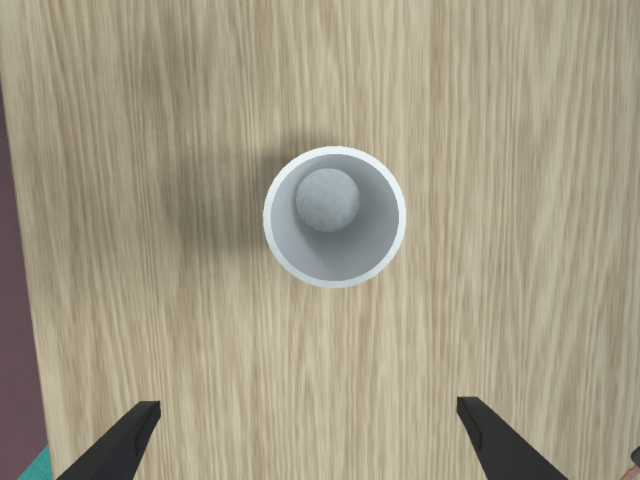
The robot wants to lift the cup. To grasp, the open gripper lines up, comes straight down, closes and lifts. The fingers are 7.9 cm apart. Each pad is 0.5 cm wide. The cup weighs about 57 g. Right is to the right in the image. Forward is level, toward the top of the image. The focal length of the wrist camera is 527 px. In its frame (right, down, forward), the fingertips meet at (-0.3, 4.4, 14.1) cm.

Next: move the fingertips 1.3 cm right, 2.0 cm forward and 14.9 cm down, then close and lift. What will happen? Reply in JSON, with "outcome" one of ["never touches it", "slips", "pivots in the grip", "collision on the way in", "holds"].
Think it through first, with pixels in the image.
Open fingertips: (258, 239) and (405, 238)
Their height above the table: 6.4 cm
Way in: clear.
The fingers overlap it by 2.8 cm from their tips.
Width at the pads: 6.4 cm
Once gripped, the pads press on it about 10° from head-on.
Weight: about 57 g
Center of mass: (330, 207), 1.5 cm horizontally from the middle of where it's gripped
The pads can hold that.
Answer: {"outcome": "holds"}

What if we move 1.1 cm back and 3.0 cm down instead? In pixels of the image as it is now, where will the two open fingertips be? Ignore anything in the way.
(188, 395) and (429, 391)

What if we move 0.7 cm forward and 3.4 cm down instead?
(188, 336) and (428, 333)

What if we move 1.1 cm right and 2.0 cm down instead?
(215, 375) and (473, 372)

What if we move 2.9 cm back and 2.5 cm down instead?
(186, 453) and (431, 449)

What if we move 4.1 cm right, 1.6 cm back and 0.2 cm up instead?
(315, 465) and (607, 460)

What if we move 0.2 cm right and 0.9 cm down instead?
(175, 392) and (454, 389)
